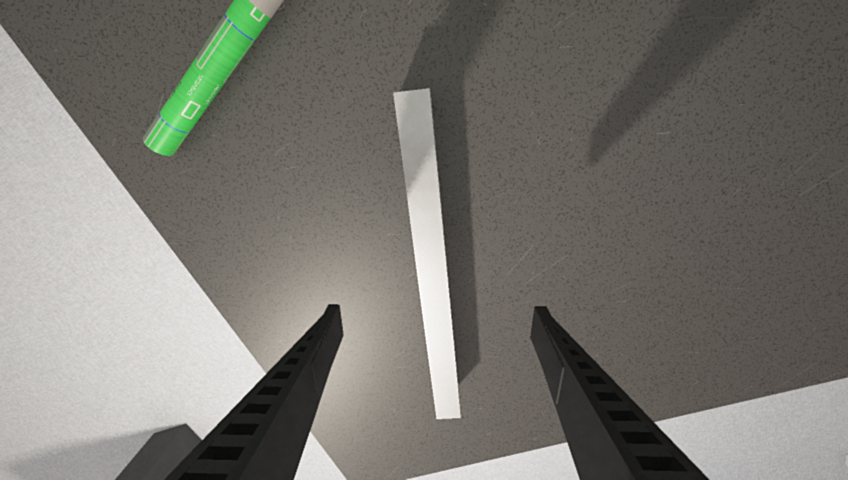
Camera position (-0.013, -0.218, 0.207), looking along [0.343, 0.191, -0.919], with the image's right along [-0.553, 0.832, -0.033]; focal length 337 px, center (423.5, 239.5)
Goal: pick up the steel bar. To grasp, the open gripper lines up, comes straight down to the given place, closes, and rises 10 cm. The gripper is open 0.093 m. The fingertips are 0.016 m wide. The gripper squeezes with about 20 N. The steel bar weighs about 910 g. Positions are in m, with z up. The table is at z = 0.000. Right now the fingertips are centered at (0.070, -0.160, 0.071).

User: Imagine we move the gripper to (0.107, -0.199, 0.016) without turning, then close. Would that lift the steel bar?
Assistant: No.

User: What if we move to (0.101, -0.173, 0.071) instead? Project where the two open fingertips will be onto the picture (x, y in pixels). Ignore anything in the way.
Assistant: (291, 348) and (471, 351)

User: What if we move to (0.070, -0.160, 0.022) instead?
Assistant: (362, 272) and (511, 273)
